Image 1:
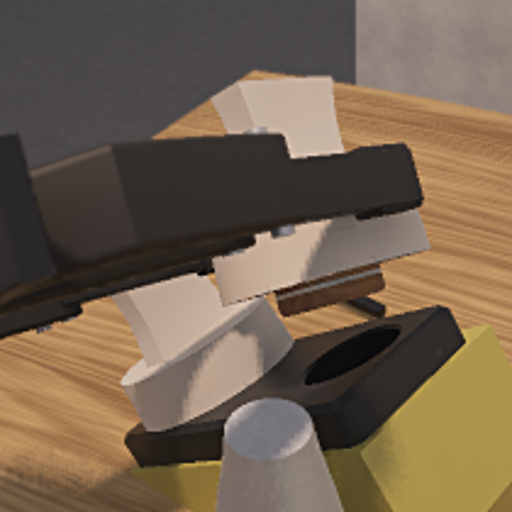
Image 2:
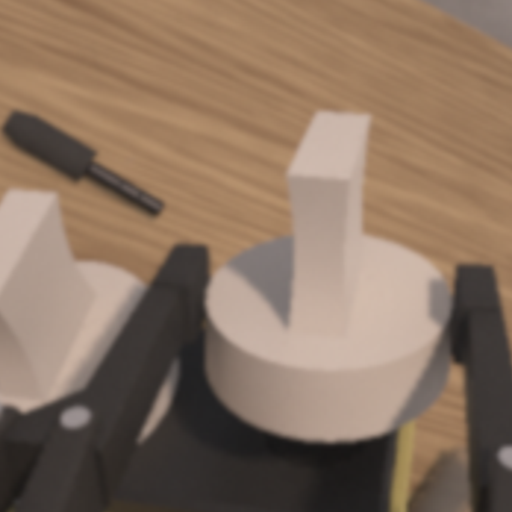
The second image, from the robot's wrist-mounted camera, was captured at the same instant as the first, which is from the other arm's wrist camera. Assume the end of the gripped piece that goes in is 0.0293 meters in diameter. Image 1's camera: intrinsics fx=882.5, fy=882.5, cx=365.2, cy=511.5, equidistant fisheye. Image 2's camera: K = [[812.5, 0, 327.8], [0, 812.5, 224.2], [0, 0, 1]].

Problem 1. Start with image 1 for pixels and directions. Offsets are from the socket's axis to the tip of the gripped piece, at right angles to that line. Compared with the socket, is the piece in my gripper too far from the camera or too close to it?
It's too close to the camera.
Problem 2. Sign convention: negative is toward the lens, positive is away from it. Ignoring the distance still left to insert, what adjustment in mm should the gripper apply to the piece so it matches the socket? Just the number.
2.3
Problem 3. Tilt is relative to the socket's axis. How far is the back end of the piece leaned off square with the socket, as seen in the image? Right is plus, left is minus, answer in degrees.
13°
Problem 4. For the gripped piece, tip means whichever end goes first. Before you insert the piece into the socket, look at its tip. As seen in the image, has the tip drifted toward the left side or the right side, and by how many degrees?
The left side, 13 degrees
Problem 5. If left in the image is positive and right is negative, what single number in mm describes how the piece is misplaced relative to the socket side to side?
-2.6 mm
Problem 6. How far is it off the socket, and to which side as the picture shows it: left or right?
2.6 mm to the right
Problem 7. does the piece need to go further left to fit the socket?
yes
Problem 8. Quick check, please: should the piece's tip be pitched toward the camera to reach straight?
No
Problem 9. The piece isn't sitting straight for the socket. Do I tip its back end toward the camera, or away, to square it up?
Toward
